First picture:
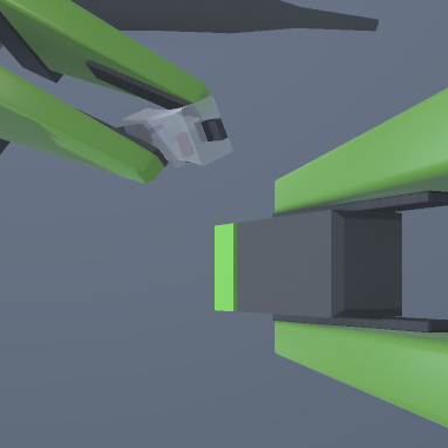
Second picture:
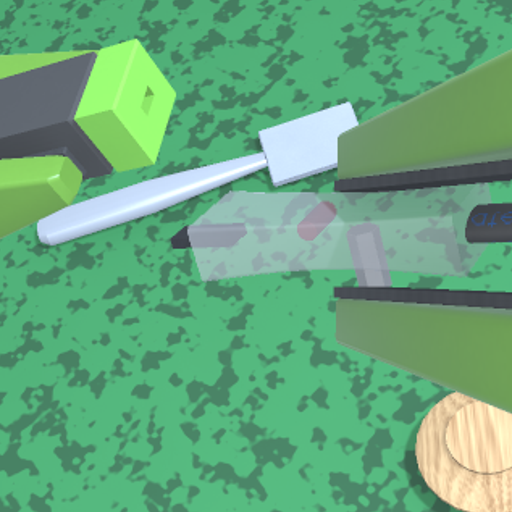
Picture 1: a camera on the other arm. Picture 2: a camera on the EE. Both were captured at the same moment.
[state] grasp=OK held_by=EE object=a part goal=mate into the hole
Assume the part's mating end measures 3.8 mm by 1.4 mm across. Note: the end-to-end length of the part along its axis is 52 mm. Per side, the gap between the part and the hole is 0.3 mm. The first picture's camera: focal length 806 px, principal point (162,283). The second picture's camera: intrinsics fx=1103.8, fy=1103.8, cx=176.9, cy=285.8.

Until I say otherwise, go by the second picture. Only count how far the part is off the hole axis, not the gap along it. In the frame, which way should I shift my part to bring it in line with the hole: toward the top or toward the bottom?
top

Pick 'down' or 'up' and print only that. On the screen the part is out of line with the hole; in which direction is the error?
down

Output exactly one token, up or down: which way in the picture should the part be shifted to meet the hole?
up

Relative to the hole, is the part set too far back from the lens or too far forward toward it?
Too far forward toward the lens, 17.6 mm.

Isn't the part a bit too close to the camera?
Yes

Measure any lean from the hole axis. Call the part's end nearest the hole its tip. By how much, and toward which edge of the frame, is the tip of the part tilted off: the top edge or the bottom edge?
6° toward the top edge

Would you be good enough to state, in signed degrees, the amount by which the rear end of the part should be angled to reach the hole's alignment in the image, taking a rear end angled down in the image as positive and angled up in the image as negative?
-6°

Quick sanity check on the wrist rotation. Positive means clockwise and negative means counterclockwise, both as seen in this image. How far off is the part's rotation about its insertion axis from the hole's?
27°

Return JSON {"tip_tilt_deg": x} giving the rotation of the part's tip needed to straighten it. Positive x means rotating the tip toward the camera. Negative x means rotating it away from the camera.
{"tip_tilt_deg": 5}

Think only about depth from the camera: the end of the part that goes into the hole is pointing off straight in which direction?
Away from the camera

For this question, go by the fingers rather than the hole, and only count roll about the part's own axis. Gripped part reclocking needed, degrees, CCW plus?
-27°

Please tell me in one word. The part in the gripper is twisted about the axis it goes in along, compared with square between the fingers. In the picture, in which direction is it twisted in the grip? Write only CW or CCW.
CCW

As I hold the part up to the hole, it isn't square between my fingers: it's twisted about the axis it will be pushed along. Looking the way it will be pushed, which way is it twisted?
Counterclockwise
